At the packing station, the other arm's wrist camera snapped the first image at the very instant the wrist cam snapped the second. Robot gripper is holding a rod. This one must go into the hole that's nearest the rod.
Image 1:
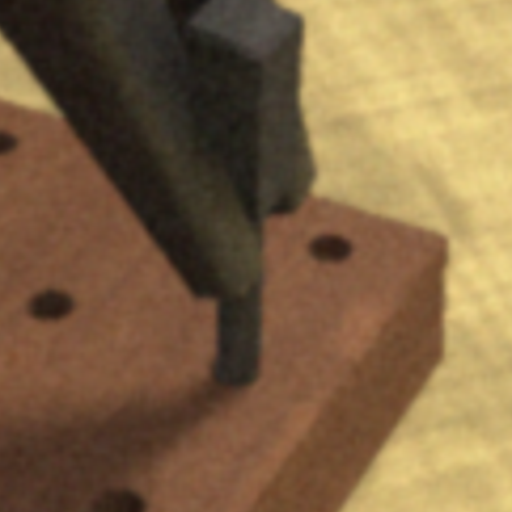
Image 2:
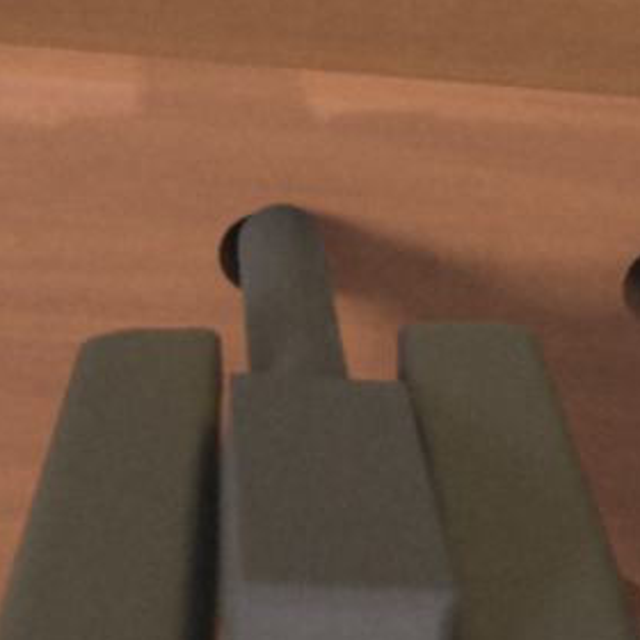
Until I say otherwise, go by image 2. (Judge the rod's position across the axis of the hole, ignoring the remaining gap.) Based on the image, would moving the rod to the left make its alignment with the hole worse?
No
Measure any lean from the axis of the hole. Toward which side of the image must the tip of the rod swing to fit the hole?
Right
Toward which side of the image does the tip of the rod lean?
Left
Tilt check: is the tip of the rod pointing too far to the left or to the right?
left
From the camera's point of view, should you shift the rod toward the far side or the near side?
The far side
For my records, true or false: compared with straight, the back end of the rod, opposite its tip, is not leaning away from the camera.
True
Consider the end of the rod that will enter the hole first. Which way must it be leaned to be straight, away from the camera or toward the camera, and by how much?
Toward the camera, 6°
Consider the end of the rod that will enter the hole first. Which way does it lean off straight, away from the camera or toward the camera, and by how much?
Away from the camera, 6°
